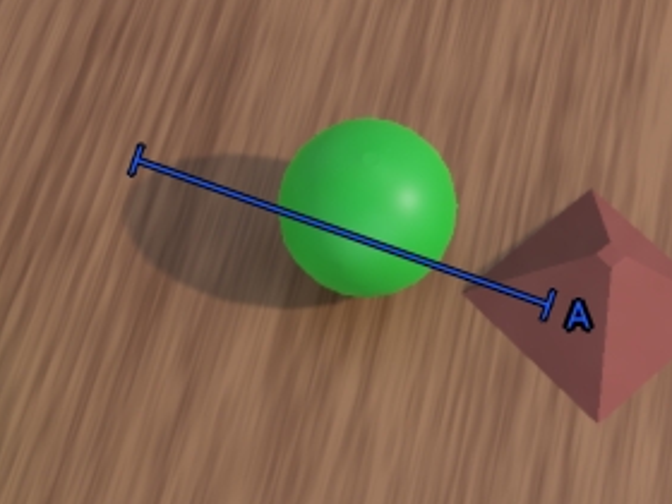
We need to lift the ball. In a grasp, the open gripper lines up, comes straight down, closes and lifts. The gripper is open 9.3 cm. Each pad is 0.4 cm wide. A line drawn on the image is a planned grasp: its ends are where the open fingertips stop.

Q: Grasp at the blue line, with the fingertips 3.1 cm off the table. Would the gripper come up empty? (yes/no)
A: yes
